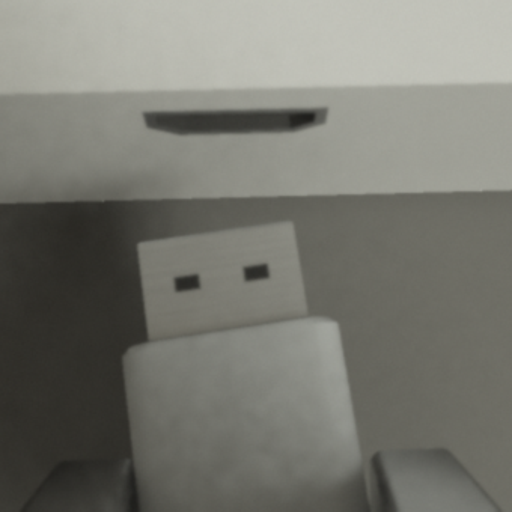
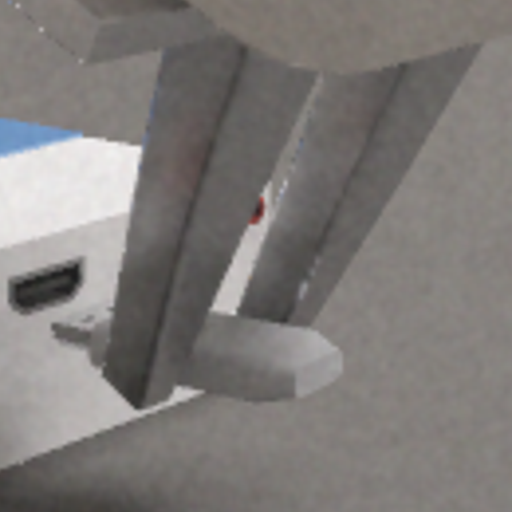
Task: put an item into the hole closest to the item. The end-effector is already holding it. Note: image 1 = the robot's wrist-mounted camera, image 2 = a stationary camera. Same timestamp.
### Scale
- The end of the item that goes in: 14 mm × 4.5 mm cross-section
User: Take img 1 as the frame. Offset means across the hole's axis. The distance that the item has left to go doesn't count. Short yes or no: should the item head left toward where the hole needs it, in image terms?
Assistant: No
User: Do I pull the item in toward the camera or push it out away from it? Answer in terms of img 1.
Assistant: Pull it in toward the camera, 3.6 mm.
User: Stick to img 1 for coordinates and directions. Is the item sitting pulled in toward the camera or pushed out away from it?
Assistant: Pushed out away from the camera, 3.6 mm.
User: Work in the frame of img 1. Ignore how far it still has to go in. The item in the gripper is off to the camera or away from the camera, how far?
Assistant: Away from the camera, 3.6 mm.
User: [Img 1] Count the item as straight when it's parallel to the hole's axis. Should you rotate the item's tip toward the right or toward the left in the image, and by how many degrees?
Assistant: Toward the right, 7°
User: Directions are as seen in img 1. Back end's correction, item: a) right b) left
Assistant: b
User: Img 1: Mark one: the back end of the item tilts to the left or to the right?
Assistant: right
